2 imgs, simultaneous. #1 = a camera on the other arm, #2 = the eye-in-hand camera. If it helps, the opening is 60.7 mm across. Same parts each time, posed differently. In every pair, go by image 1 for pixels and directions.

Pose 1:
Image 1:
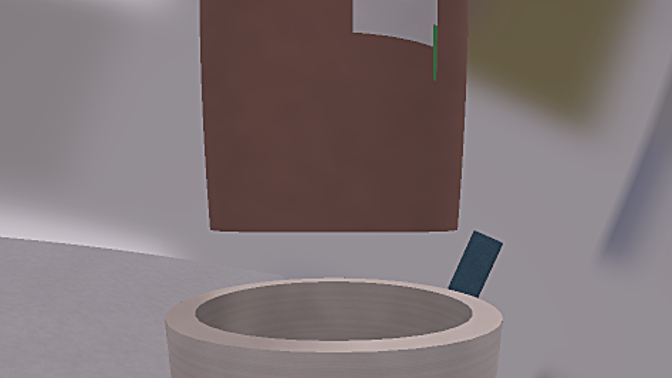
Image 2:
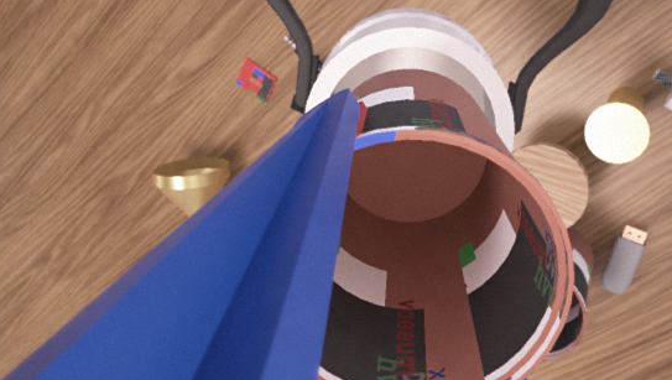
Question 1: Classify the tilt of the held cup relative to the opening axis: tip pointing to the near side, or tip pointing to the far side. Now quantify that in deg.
0°
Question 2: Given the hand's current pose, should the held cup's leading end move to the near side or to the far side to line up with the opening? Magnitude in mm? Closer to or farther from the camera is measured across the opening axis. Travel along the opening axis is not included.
0.0 mm
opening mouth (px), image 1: (333, 303)

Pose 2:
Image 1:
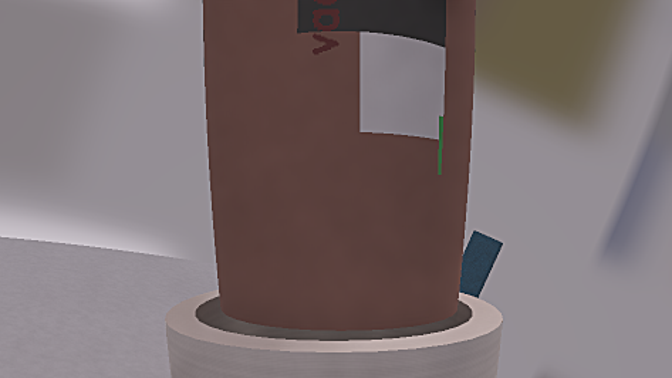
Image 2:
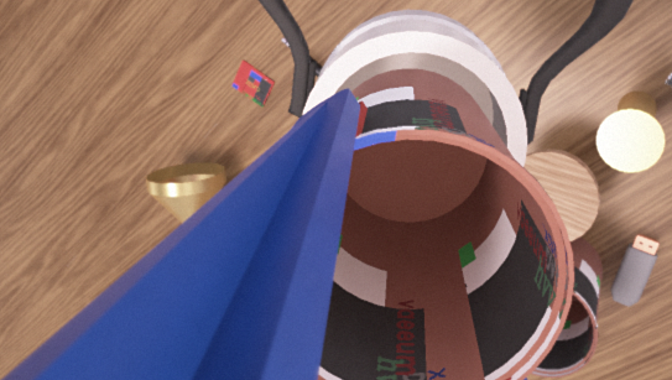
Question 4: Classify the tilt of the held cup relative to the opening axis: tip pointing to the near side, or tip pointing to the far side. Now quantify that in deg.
0°
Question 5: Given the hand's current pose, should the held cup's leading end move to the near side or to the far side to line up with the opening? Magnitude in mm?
near side, 1.0 mm
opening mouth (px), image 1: (333, 303)
